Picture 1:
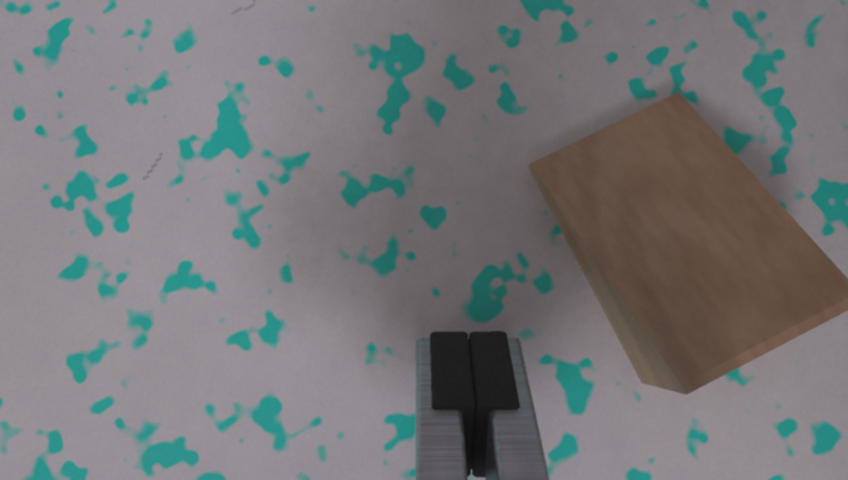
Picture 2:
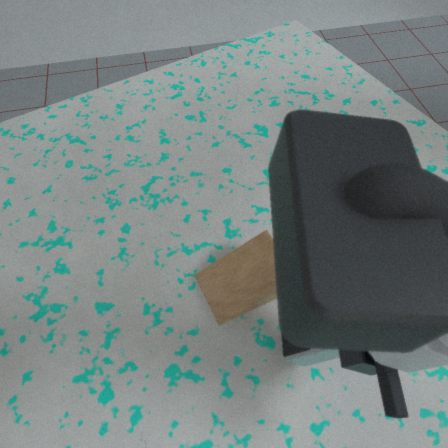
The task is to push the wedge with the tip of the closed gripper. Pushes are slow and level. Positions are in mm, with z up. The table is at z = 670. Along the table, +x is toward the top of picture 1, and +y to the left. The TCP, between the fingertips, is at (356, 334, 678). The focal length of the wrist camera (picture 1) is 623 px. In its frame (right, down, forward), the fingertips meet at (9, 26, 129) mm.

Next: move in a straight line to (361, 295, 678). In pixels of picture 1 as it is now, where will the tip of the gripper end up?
(656, 343)

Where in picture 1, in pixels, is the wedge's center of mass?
(688, 259)

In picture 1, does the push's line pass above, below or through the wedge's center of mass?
Below it

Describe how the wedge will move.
It slides, and turns counterclockwise by about 25° (seen from above).

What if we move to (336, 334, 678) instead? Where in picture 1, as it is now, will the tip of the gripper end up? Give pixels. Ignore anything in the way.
(467, 470)

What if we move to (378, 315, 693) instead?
(573, 253)

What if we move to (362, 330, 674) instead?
(483, 339)
